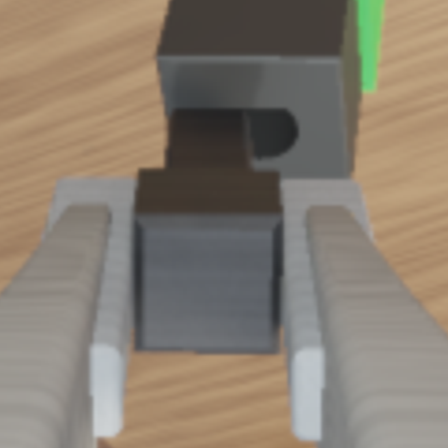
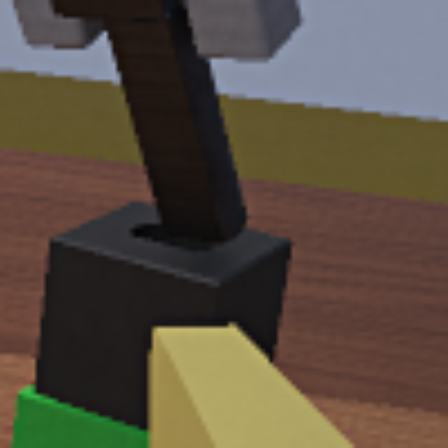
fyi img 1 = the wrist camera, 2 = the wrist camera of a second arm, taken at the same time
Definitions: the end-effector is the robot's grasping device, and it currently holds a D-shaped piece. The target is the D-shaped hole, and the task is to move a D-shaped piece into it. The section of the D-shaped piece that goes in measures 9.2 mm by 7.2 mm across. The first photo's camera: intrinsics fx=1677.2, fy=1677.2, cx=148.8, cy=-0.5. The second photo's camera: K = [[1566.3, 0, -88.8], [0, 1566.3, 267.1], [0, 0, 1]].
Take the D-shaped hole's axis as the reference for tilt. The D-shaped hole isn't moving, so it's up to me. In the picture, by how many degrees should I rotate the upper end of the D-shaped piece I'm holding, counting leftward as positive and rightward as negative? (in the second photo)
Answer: -19°
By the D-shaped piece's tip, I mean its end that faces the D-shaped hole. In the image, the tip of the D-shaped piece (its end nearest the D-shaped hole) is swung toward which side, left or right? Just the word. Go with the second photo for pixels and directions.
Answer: right
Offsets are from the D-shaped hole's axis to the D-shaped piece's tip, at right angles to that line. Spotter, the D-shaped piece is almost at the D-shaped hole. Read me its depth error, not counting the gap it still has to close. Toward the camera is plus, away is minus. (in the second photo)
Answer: +3.8 mm
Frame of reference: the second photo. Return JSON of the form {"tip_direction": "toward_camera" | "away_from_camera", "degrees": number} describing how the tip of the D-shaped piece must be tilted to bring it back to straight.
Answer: {"tip_direction": "toward_camera", "degrees": 19}
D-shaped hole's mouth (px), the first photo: x=254, y=127
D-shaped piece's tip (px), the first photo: x=208, y=130
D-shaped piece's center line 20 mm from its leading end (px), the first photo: x=208, y=195
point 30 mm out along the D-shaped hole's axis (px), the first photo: x=217, y=337
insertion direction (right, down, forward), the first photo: [0.17, -0.63, 0.76]
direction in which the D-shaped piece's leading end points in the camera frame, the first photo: [0.04, -0.25, 0.97]
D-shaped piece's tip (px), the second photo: x=206, y=227
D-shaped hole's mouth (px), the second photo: x=173, y=237
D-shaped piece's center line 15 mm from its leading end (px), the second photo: x=175, y=111
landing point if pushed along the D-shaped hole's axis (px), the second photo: x=202, y=251
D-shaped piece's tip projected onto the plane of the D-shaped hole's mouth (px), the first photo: x=212, y=112
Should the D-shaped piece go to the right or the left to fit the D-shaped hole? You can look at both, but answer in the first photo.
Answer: It should go to the right.
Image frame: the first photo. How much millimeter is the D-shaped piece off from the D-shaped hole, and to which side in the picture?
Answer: 5.0 mm to the left
